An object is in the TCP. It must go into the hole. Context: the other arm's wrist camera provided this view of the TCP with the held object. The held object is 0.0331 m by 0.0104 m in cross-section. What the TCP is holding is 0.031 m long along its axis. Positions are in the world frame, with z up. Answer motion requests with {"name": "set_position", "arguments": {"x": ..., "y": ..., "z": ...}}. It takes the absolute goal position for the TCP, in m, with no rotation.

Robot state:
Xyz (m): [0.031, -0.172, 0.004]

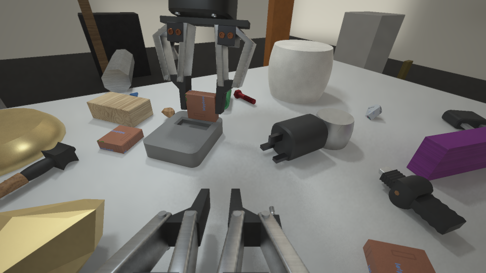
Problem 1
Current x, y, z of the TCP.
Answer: [0.031, -0.172, 0.004]

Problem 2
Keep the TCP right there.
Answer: {"name": "set_position", "arguments": {"x": 0.031, "y": -0.172, "z": 0.004}}
